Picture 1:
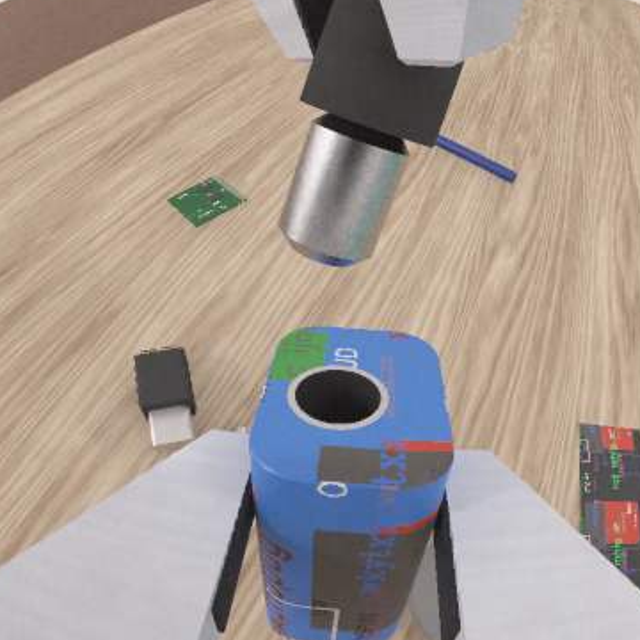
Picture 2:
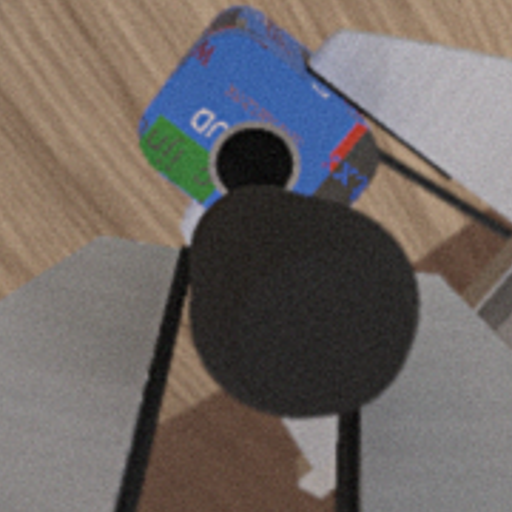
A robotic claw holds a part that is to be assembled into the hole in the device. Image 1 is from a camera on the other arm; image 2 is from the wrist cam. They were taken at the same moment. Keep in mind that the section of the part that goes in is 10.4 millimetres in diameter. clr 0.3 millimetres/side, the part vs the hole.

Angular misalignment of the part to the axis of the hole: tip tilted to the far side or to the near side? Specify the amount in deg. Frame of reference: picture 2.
16° to the far side
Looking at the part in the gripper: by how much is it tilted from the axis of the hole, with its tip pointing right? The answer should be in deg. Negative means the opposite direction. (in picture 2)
-4
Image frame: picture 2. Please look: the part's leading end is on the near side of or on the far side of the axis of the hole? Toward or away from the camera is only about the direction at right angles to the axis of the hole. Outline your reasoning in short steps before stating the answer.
Picture 2: tip at (250, 240), hole at (254, 164)
Picture 1: tip at (321, 251), hole at (338, 395)
Let g be the gap along the axis, d the offset away from picture 2's camera, and s the offset to the right in picture 2
s ≈ -0.1 mm
In picture 2 it looks 9.0 mm out along the axis: 0.28 g + 0.96 d = 9.0
In picture 1 it looks 14.6 mm out along the axis: 0.76 g - 0.37 d - 0.53 s = 14.6
Solving: g = 20.8 mm, d = 3.3 mm
Final answer: far side
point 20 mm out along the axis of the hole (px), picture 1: (347, 251)
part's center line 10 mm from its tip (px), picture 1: (353, 160)
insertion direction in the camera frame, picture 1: [-0.05, 0.94, 0.33]
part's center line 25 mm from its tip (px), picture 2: (271, 268)
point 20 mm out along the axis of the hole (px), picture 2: (252, 212)
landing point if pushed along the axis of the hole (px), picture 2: (252, 186)
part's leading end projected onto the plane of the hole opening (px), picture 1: (315, 403)
